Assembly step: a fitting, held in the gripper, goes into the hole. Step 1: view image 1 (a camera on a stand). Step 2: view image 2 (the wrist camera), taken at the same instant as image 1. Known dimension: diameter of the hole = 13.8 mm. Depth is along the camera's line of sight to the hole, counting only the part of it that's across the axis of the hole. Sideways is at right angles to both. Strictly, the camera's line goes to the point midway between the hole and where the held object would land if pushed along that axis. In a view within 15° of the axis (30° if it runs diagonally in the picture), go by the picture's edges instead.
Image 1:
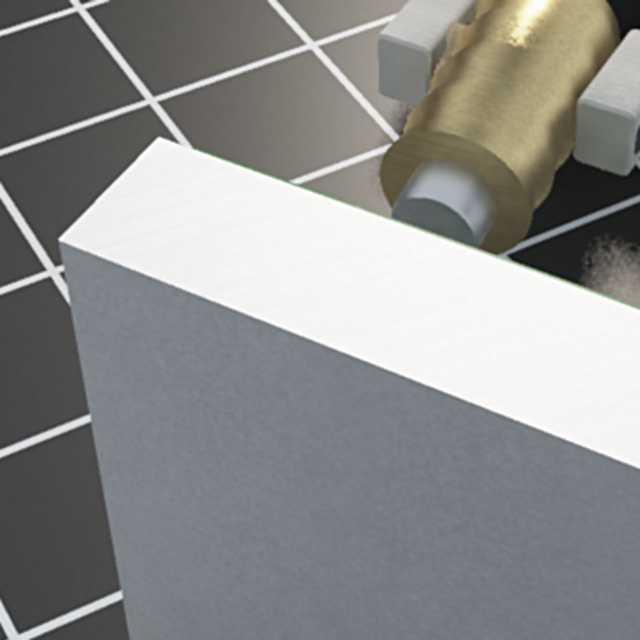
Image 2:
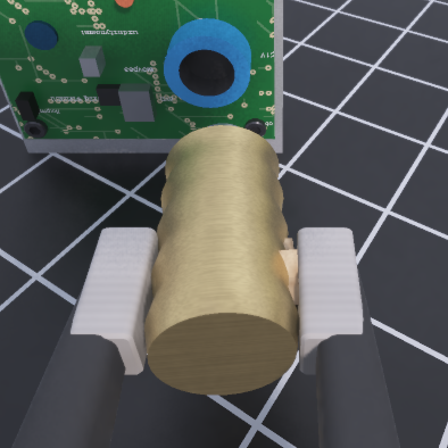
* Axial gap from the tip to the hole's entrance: 28 mm
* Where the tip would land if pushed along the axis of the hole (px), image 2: (232, 70)
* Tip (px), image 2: (222, 146)
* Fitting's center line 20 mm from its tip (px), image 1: (488, 137)
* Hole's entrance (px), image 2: (206, 73)
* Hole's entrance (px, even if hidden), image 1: (372, 389)
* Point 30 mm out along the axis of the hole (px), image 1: (482, 243)
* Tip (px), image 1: (433, 232)
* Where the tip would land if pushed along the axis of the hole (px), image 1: (327, 366)
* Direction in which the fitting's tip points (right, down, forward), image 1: [-0.41, 0.71, -0.57]
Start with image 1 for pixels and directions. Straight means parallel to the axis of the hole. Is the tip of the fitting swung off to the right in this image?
Yes.
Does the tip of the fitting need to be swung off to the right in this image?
No.
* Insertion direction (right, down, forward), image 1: [-0.49, 0.64, -0.59]
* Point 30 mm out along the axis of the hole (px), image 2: (191, 156)
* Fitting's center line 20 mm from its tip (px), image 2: (223, 218)
